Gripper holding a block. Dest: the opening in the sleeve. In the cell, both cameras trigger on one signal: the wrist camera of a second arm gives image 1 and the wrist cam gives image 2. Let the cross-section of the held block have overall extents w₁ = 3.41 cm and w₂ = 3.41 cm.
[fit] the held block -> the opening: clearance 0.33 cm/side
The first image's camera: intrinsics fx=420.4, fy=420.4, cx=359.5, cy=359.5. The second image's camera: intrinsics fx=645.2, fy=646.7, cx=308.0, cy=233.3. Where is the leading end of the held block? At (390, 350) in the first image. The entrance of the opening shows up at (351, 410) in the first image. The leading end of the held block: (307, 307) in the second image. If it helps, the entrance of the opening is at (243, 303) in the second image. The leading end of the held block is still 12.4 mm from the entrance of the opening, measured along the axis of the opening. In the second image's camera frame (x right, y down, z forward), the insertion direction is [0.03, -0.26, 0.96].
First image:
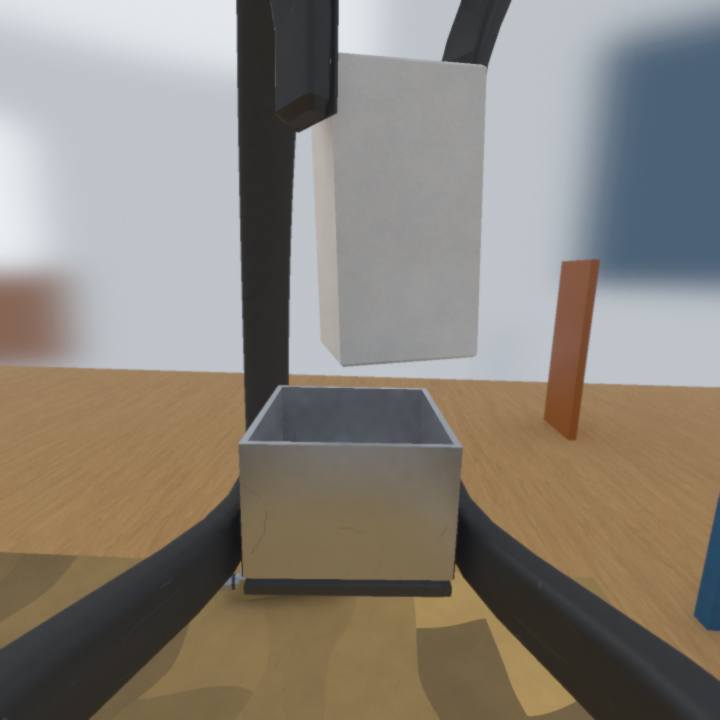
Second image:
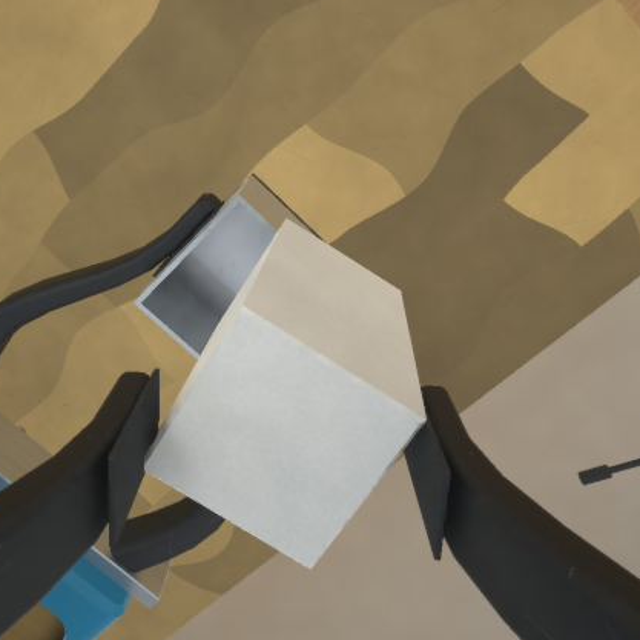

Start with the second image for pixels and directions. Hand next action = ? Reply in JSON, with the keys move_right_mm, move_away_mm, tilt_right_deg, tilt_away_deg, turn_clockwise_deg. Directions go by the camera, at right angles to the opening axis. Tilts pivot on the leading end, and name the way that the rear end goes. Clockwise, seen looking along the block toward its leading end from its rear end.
{"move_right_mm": -17.1, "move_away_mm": 8.0, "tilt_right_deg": 3, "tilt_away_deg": 1, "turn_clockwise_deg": 12}
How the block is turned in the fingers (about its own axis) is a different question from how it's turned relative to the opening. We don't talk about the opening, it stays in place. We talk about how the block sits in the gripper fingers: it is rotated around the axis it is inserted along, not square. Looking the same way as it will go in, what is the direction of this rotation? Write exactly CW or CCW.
CW
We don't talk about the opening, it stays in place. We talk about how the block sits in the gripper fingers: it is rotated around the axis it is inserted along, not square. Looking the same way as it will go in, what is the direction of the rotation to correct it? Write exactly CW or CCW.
CCW
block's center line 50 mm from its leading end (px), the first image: (388, 155)
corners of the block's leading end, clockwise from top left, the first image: (323, 344), (424, 337), (472, 357), (343, 366)
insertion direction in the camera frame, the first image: [-0.02, 0.98, 0.20]
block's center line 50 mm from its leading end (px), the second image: (287, 402)
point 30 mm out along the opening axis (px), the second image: (226, 350)
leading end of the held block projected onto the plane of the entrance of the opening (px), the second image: (309, 290)
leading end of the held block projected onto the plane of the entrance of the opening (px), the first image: (388, 393)
